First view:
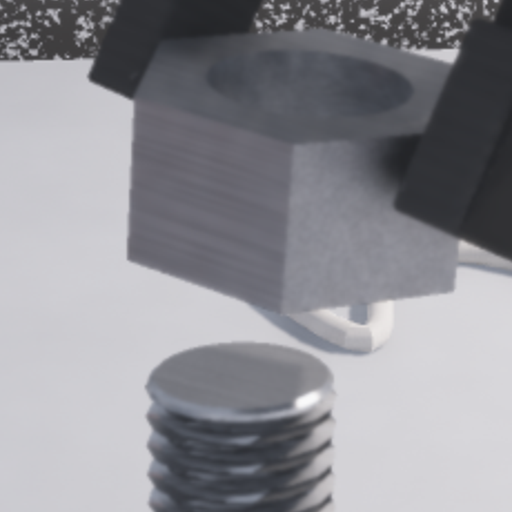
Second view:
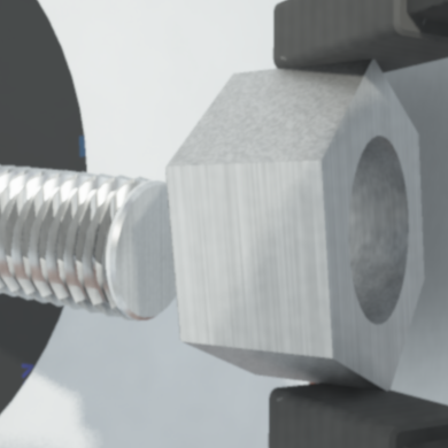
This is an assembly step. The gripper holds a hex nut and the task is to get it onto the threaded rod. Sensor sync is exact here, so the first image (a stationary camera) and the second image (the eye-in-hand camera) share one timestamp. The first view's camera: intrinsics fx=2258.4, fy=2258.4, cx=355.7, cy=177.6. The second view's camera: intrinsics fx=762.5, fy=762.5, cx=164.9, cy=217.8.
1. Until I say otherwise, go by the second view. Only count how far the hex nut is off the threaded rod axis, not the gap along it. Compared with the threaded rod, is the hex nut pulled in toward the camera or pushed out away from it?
Pulled in

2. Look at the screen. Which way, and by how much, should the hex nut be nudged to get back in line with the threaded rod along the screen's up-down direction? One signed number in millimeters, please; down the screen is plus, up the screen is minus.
+5.3 mm

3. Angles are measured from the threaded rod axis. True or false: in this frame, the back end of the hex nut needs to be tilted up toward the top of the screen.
False

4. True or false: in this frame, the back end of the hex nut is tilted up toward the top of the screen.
True
